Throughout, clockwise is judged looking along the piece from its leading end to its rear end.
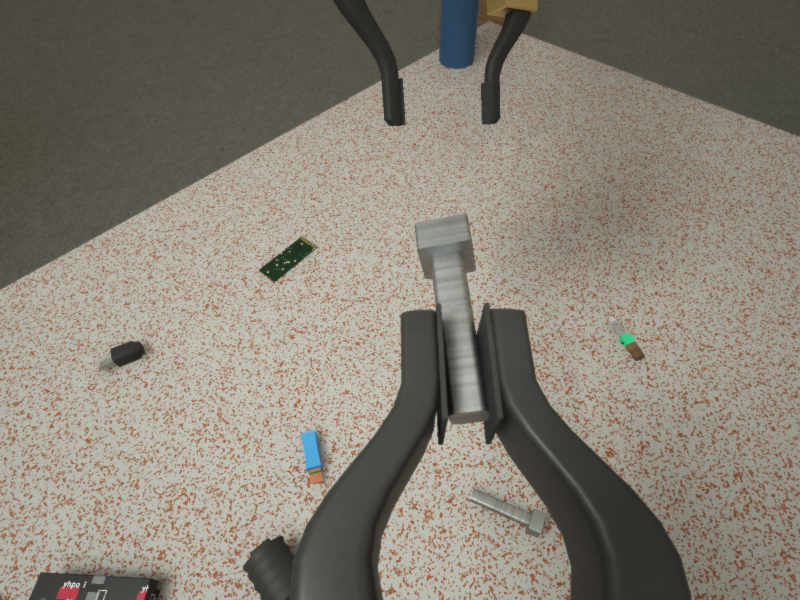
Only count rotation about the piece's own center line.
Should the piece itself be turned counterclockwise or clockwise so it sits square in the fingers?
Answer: counterclockwise
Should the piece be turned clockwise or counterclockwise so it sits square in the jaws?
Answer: counterclockwise
